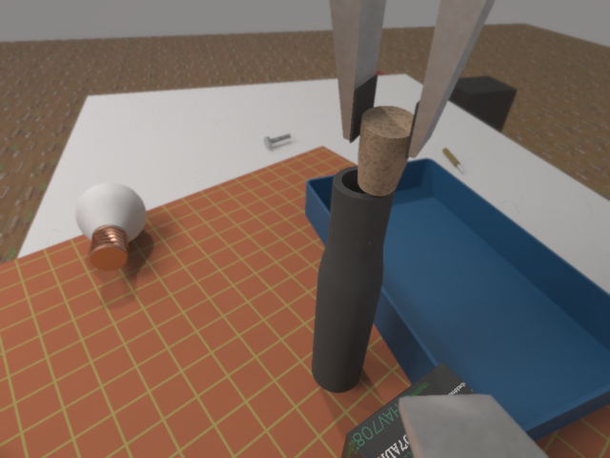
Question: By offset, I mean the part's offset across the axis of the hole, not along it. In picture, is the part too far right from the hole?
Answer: Yes
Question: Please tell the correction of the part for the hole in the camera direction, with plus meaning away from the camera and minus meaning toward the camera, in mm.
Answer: +6 mm
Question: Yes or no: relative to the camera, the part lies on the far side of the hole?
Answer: No
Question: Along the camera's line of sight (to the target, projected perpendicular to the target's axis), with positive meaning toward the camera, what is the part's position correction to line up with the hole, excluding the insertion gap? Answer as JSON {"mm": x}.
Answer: {"mm": -6}
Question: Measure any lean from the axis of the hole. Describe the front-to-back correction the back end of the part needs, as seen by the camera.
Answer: Leaning away from the camera
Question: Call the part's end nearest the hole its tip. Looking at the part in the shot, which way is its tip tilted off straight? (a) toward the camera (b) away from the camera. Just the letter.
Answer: b
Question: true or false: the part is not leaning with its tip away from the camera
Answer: false
